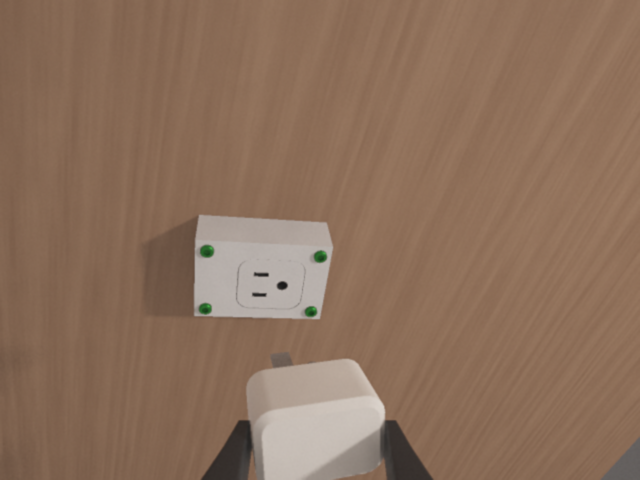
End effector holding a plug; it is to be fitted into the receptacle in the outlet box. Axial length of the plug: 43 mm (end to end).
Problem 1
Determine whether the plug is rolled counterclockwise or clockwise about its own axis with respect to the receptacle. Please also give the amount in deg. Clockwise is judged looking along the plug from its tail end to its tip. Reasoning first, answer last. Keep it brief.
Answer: Across its tip, its midline runs from (271, 372) to (318, 365)
Matched to the receptacle, that would run from (271, 369) to (317, 368)
So it's rolled about 7° counterclockwise
So: 7° counterclockwise
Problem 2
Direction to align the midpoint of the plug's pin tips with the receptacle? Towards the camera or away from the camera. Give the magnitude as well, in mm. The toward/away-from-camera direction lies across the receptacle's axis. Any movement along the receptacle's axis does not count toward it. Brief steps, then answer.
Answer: Tip at (294, 369), receptacle at (270, 285)
Gap along the axis ≈ 79.2 mm
Pushed straight in, it lands at (281, 244)
Its miss has a component of 39.6 px towards the camera
Scale that way ≈ 1.66 px/mm
Offset = 39.6 / 1.66 = 23.9 mm
So: 23.9 mm away
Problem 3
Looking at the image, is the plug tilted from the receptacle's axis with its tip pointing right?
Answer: no
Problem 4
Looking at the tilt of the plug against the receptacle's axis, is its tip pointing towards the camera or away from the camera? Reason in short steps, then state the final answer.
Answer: Tip at (294, 369)
30 mm back along its center line: (312, 418)
If it were straight, that would be at (303, 445)
The difference has a component of 20.1 px towards the camera
At about 2.15 px/mm, that's 20.1 / 2.15 = 9.3 mm
Its tail end leans asin(9.3 / 30) = 18° that way, so its tip points away from the camera
So: away
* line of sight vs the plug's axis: 30°
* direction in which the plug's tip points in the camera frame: [-0.22, -0.24, 0.95]
